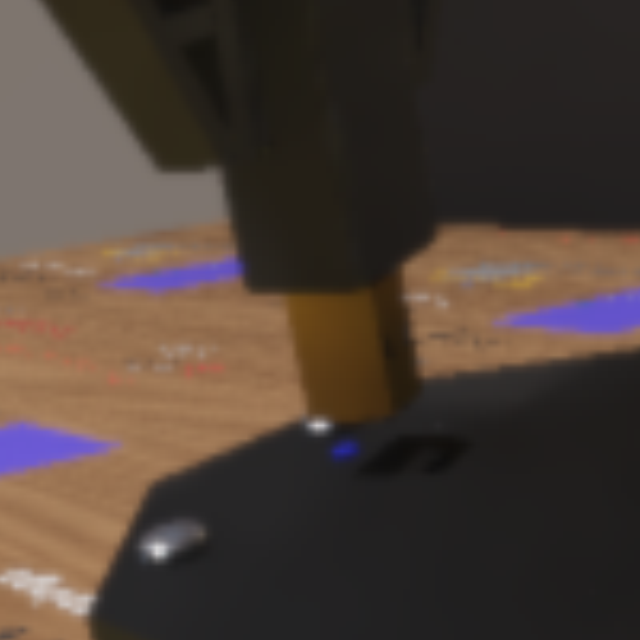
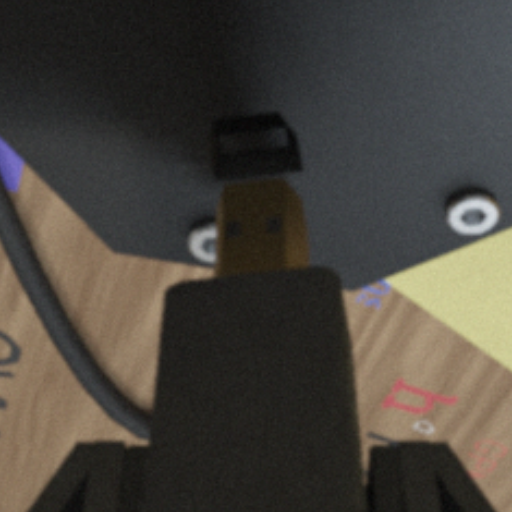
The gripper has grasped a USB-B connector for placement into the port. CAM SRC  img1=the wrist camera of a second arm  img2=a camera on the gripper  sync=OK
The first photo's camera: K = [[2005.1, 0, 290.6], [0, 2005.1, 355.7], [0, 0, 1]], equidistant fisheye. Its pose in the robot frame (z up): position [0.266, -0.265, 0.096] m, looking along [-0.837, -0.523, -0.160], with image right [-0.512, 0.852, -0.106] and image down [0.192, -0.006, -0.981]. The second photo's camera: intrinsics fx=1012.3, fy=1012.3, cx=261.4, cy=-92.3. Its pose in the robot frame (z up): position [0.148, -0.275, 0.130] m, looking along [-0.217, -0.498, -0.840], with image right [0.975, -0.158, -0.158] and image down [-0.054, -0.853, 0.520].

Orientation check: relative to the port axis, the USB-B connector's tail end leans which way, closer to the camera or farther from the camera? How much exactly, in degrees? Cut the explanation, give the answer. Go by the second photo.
0°
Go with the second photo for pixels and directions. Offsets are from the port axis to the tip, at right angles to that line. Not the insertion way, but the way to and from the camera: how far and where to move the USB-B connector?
3 mm closer to the camera
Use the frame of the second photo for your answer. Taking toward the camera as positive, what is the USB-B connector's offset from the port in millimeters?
-3 mm
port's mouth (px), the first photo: (417, 455)
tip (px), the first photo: (370, 406)
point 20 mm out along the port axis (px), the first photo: (375, 222)
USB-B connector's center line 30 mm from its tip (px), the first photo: (303, 50)
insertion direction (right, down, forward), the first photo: [0.19, 0.94, 0.29]
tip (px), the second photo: (260, 206)
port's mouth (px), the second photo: (253, 146)
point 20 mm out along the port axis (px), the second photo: (251, 326)
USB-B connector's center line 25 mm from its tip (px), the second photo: (260, 469)
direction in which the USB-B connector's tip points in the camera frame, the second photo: [0.00, -0.50, 0.86]
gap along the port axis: 4 mm
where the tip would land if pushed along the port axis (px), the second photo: (260, 172)
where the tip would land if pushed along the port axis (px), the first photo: (379, 455)
